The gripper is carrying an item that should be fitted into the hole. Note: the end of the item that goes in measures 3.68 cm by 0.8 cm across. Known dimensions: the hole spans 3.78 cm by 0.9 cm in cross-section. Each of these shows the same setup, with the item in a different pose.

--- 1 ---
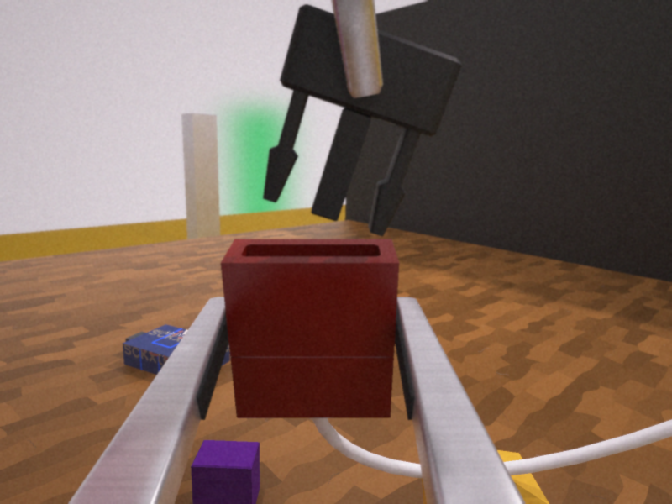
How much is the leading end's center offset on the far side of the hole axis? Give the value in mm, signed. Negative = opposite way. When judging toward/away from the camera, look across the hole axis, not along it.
0
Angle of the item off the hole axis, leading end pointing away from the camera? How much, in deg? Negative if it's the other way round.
-5
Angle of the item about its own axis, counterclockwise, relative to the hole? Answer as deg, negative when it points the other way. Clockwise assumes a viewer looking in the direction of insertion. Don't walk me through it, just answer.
0
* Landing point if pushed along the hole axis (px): (324, 250)

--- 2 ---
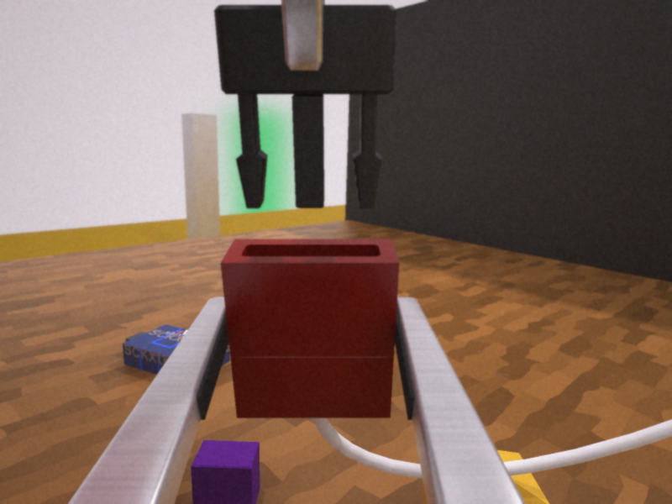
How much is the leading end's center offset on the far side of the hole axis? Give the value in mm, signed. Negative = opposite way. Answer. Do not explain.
0
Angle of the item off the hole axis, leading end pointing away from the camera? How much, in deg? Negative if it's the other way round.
0
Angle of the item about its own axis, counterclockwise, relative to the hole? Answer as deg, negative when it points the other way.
0
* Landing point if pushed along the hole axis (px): (311, 250)

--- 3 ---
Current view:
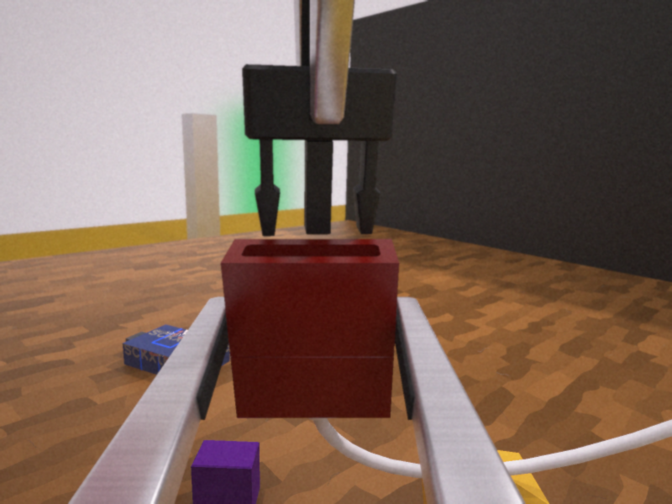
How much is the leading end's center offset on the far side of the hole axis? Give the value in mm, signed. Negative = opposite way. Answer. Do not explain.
+14
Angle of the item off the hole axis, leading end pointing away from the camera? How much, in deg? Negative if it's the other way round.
+1
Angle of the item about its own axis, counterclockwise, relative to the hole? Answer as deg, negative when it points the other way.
+8
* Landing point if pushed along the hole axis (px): (317, 232)

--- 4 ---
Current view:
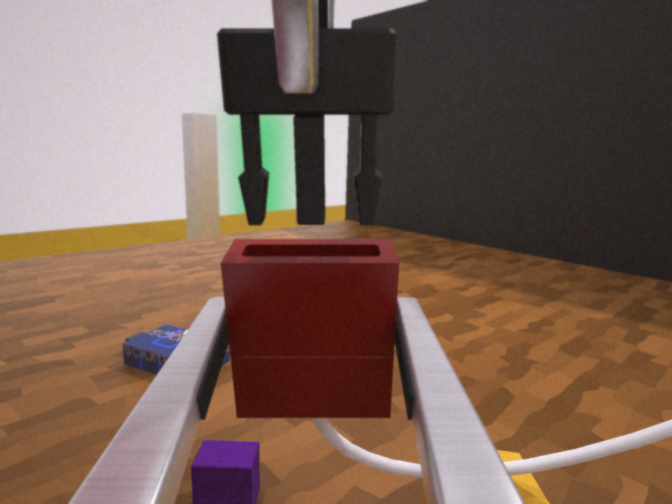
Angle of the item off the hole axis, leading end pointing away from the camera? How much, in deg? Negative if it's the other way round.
0
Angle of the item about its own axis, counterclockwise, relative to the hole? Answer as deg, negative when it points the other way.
0
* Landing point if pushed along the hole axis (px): (312, 250)

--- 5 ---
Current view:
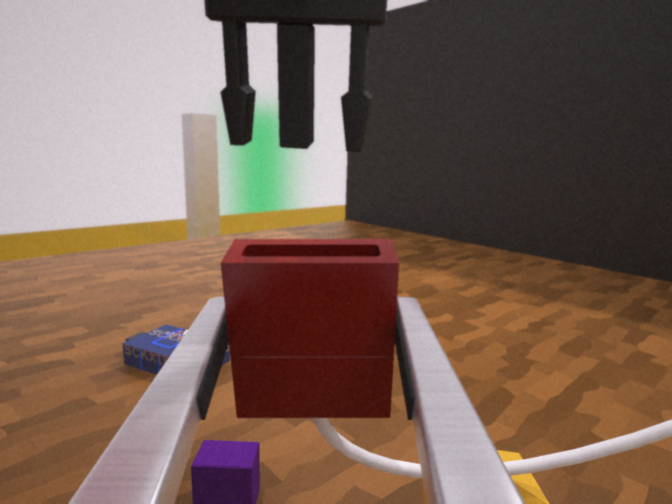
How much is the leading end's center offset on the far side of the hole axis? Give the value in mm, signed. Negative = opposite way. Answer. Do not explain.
+1
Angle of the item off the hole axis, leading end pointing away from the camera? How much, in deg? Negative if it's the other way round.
+3
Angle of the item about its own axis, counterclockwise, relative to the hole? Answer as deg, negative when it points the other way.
-7
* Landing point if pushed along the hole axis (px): (300, 249)

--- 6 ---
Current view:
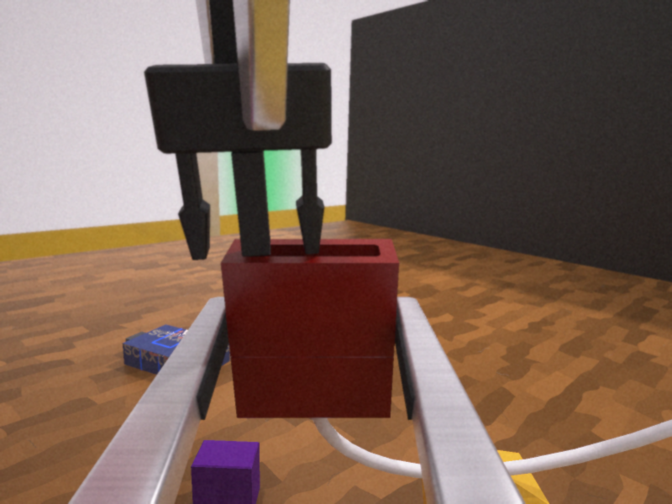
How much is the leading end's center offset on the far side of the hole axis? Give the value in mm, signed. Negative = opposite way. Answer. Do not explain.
-1
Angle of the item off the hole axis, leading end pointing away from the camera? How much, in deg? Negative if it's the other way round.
+4
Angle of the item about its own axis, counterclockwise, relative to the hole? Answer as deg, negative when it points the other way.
+7
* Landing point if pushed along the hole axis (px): (257, 254)

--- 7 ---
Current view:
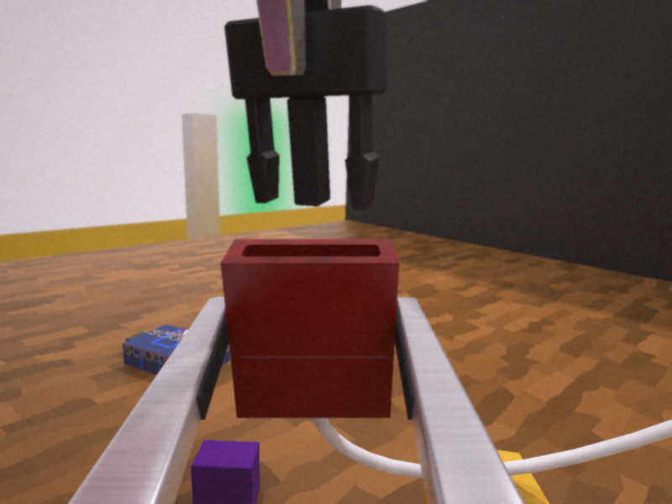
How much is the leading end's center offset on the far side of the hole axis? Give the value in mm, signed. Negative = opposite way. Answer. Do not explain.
+5
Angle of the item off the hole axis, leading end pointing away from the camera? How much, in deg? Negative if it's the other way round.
-2
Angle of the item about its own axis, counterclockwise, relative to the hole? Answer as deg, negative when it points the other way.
-23
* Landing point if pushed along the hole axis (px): (313, 243)

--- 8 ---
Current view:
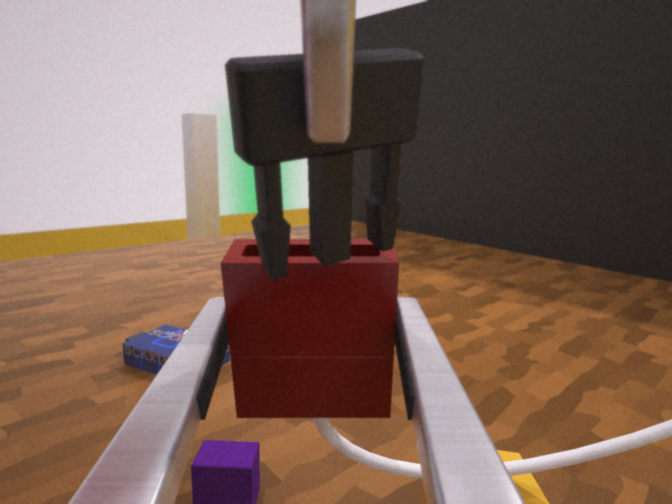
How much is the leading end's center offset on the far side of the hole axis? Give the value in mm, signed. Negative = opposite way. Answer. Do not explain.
-12
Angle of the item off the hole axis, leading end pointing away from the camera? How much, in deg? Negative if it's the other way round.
+9
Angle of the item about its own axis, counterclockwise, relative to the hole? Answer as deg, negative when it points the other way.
+27
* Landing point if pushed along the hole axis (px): (329, 268)
